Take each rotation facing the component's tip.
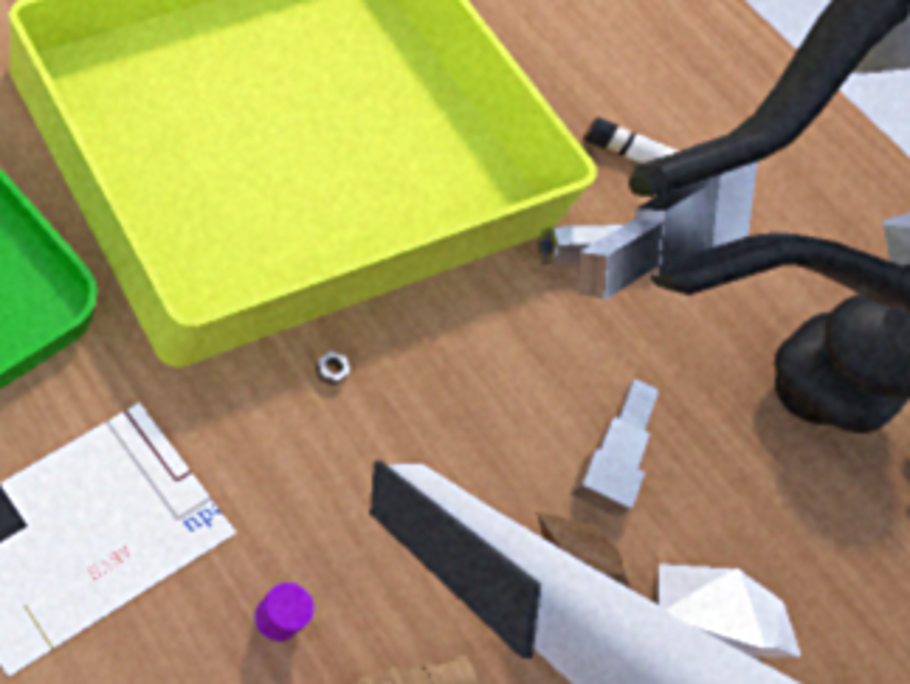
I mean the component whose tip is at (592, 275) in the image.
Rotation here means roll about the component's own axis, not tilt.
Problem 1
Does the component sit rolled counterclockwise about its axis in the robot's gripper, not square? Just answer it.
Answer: No
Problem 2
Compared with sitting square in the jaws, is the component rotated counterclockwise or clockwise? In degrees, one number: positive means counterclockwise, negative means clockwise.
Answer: -17
